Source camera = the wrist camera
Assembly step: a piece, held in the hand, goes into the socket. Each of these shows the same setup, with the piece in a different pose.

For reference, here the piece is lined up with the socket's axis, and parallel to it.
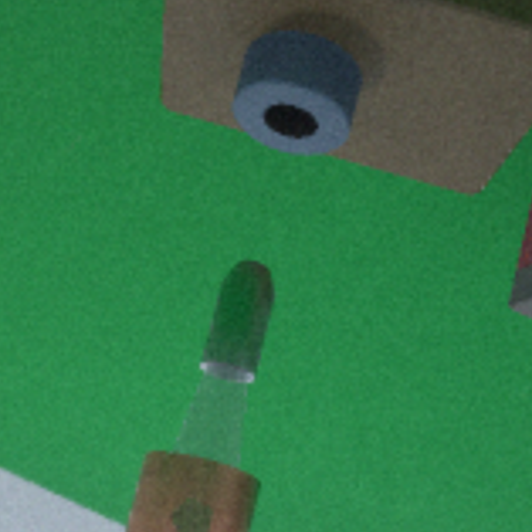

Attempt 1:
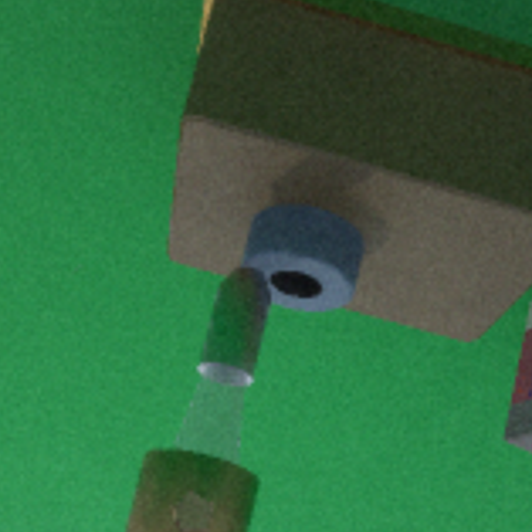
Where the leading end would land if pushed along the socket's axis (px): [252, 264]
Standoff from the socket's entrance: 2.1 mm

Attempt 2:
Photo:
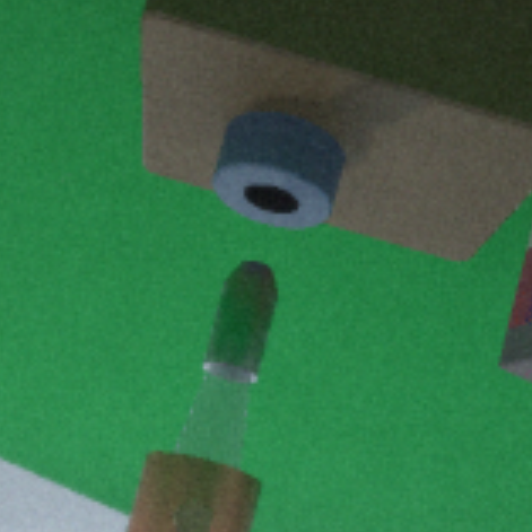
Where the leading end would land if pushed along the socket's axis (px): [273, 205]
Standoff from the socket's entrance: 11.5 mm

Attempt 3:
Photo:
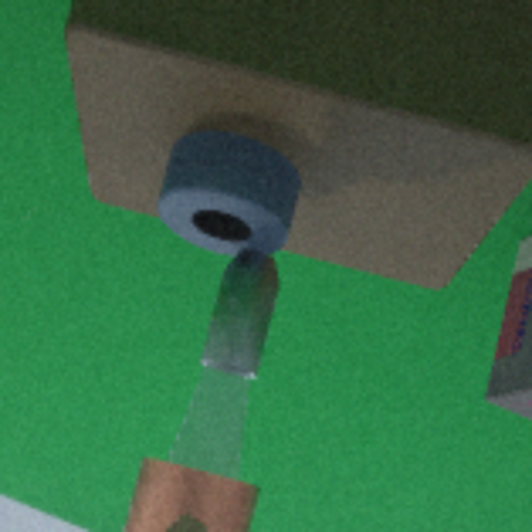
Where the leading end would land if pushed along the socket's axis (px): [258, 251]
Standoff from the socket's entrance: 0.6 mm

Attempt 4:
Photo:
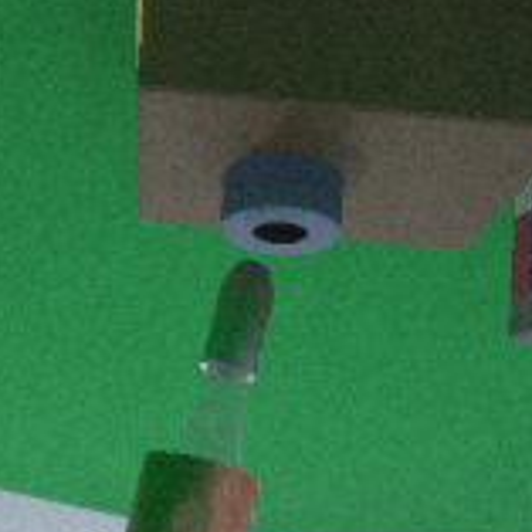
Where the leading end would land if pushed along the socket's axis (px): [256, 228]
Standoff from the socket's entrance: 6.9 mm

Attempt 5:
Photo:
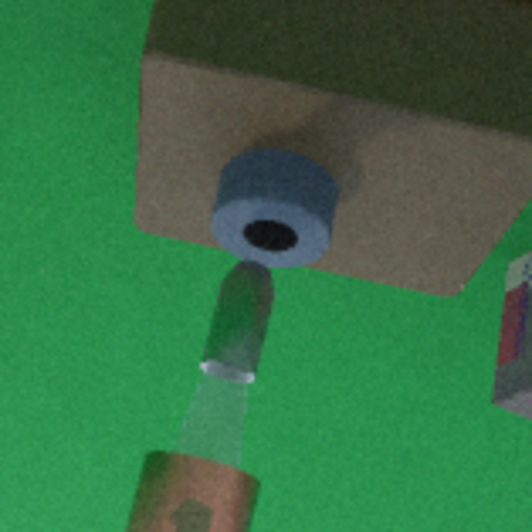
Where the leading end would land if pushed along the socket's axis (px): [259, 233]
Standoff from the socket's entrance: 6.7 mm

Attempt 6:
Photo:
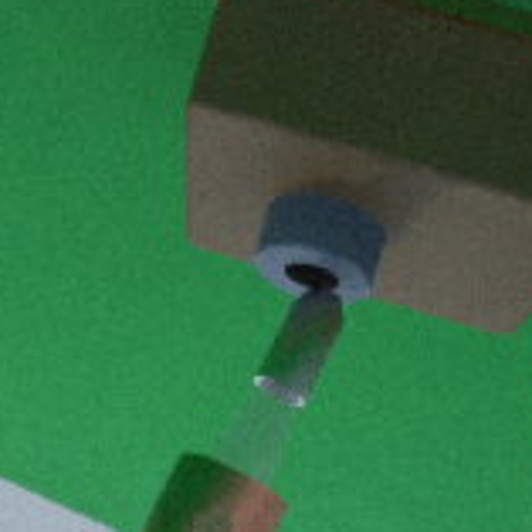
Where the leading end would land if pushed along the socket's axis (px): [330, 284]
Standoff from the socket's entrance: 2.1 mm

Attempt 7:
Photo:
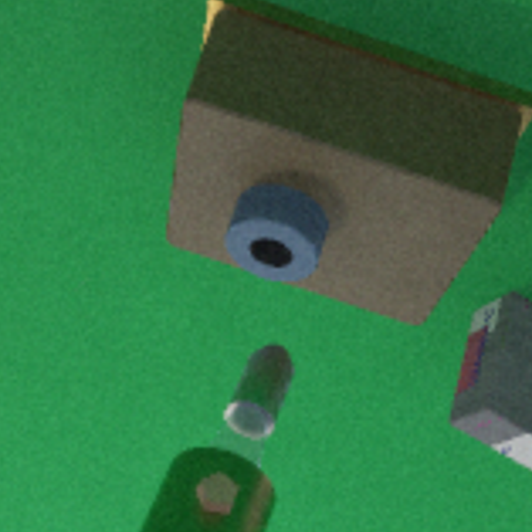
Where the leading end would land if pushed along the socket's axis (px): [310, 238]
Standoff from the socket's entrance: 28.7 mm
